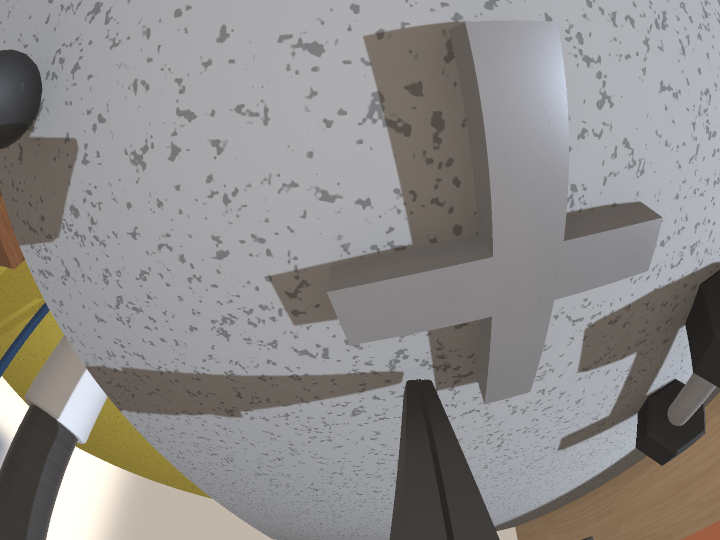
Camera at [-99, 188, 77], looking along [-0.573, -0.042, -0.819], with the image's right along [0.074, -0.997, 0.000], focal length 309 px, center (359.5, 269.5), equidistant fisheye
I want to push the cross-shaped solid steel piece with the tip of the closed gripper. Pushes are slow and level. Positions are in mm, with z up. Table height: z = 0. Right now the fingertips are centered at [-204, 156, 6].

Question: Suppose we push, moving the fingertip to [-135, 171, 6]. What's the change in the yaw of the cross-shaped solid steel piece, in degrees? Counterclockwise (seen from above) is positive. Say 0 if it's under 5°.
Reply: -29

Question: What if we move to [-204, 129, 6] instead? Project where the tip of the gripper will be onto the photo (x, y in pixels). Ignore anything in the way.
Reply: [477, 383]

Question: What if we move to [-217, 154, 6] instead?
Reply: [415, 399]

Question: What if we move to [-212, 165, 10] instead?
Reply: [393, 402]

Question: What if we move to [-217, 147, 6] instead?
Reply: [431, 399]
